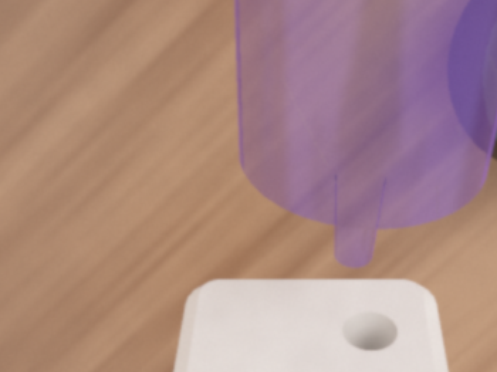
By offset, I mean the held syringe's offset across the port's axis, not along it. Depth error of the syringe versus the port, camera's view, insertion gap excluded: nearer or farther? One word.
farther
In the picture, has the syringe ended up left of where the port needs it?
Yes
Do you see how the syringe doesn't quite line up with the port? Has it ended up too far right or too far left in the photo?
It's ended up too far left.
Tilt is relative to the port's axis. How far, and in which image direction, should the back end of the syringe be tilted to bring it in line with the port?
2° to the left
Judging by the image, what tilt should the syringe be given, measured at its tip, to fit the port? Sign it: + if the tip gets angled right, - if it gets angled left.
2°
